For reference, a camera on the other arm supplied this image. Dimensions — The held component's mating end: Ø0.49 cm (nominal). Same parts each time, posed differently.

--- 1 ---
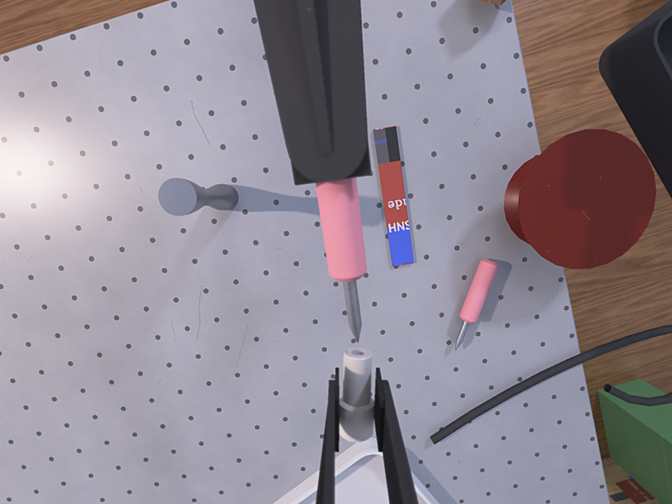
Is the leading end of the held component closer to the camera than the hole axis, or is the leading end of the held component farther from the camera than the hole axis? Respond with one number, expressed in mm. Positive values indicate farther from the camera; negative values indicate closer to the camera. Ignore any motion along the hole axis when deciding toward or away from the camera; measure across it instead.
-3.7
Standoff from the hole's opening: 5.7 mm

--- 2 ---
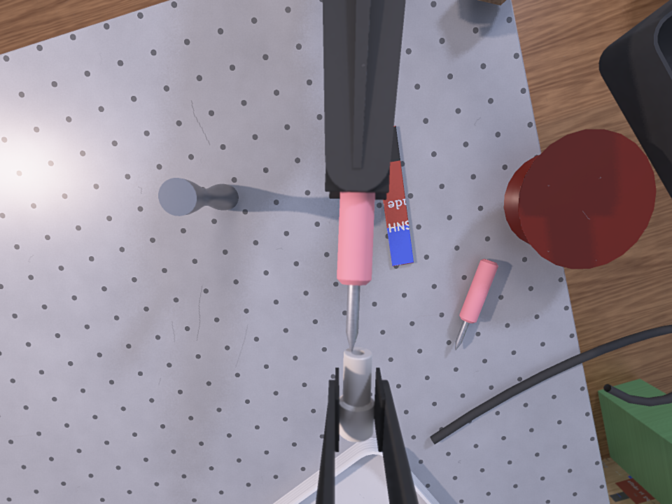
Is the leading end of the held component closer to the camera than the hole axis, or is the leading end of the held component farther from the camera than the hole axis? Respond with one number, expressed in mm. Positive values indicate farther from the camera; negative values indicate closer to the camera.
0.2
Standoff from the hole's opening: 0.2 mm

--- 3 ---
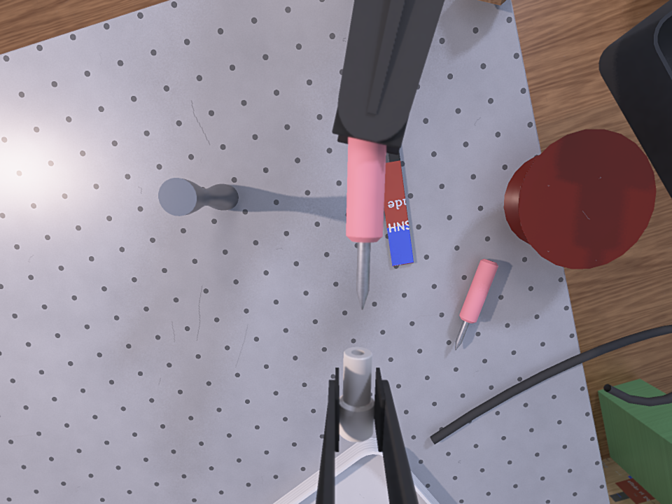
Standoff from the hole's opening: 17.4 mm
